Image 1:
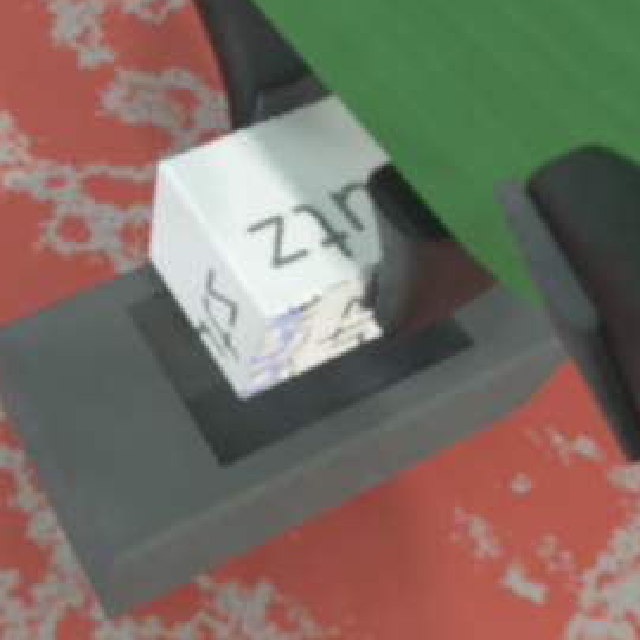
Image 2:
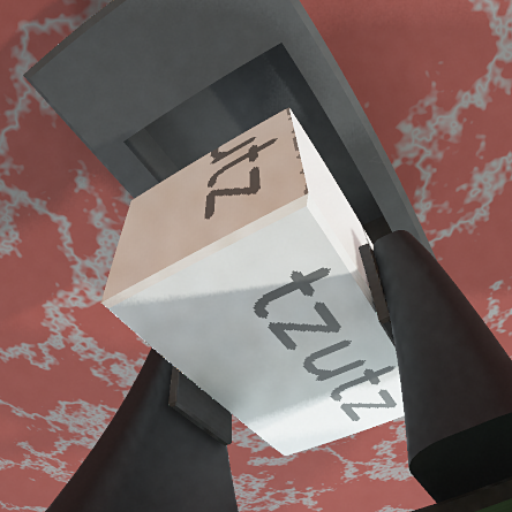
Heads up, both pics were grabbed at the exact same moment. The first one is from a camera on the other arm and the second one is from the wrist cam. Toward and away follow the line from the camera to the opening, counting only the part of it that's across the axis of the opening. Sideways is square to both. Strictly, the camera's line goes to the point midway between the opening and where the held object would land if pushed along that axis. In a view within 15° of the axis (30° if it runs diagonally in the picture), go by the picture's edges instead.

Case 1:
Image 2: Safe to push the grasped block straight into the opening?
Yes. It's lined up and straight, so slide it straight in.

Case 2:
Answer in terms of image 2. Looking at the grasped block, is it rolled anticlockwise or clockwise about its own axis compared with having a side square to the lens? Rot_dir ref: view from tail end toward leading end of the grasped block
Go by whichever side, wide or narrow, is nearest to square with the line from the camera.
anticlockwise
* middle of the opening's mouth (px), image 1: (298, 325)
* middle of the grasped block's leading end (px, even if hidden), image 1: (316, 272)
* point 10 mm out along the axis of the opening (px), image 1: (307, 300)
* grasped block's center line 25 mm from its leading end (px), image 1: (347, 190)
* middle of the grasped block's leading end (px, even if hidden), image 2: (282, 253)
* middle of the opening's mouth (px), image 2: (273, 194)
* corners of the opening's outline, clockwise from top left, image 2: (123, 141), (281, 42), (398, 244), (265, 305)
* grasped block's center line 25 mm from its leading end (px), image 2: (292, 347)
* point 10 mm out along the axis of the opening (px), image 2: (275, 218)
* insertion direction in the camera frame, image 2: [0.00, -0.66, 0.75]
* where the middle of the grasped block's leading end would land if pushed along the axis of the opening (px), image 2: (276, 196)
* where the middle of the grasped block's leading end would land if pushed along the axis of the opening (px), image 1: (295, 328)
